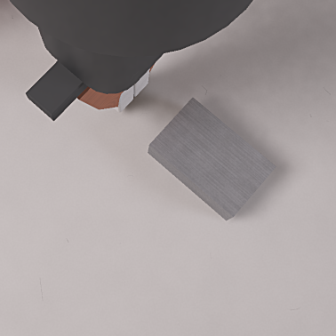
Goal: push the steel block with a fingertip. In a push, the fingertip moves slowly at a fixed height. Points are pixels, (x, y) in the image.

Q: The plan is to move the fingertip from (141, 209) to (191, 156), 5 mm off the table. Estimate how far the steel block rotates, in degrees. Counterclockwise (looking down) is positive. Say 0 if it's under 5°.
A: -30
